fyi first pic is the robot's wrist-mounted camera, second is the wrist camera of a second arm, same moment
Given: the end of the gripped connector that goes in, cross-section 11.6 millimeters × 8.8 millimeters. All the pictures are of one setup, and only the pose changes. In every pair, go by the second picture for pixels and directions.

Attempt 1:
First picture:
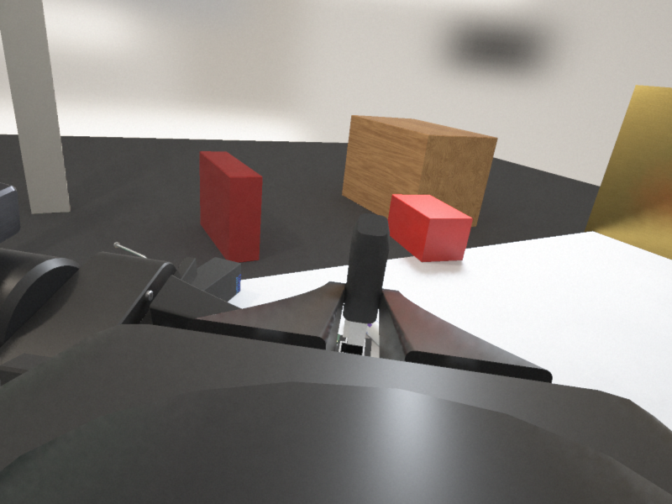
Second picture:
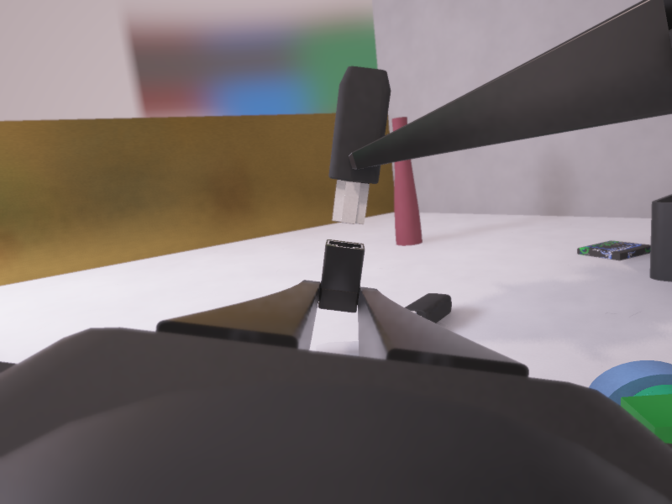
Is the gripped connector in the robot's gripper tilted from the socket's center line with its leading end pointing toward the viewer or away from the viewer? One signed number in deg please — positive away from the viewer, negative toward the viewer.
0
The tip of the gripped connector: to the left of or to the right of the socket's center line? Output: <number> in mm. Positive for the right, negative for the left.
0.0
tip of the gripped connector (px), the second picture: [348, 221]
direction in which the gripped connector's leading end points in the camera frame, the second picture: [-0.12, 0.97, 0.19]

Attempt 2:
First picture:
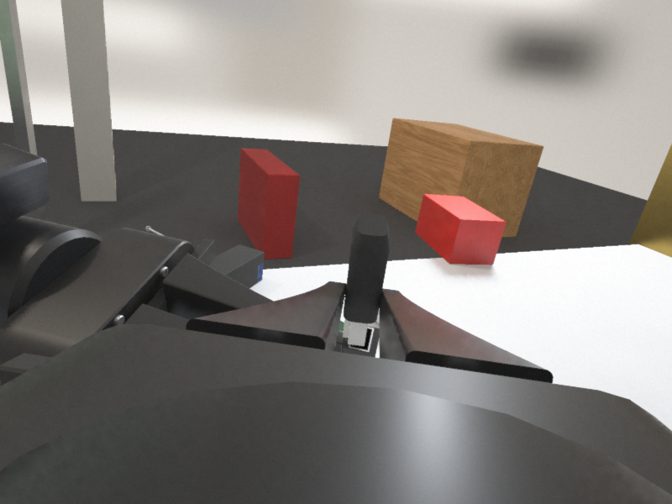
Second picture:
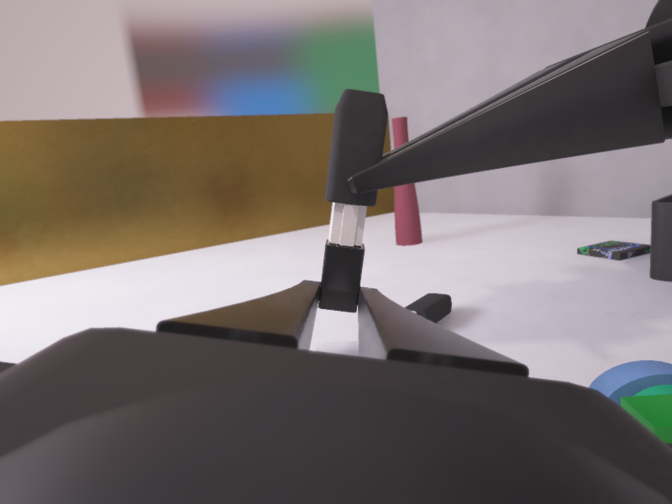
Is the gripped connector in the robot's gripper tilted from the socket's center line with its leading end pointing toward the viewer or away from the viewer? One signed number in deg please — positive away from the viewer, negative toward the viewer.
0
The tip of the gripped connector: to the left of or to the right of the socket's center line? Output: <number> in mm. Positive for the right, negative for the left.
-0.2
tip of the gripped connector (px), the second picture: [344, 243]
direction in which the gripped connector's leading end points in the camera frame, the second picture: [-0.12, 0.97, 0.19]

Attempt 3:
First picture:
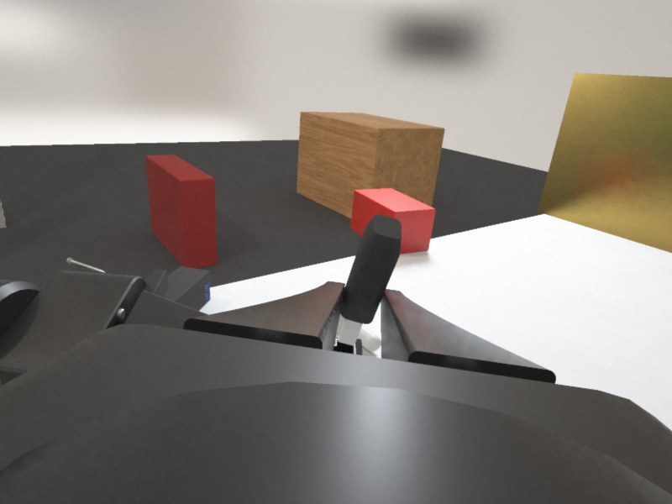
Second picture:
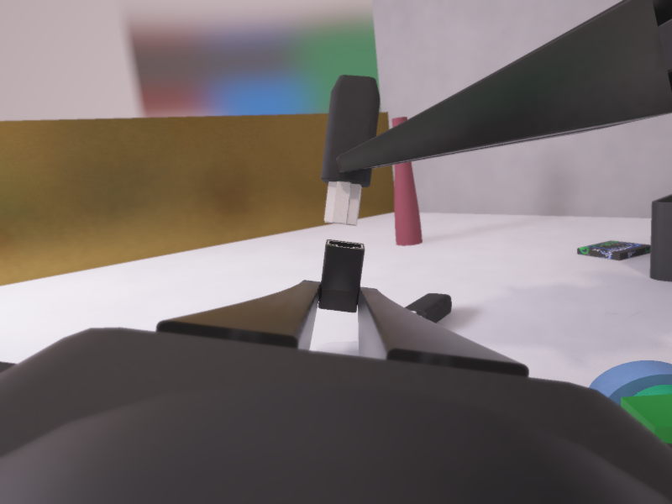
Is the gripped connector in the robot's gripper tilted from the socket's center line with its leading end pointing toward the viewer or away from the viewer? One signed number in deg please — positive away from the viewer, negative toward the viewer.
-10
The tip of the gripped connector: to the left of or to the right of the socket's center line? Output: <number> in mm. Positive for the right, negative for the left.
-2.6
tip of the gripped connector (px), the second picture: [340, 223]
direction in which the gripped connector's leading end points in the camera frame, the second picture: [-0.12, 0.99, 0.03]
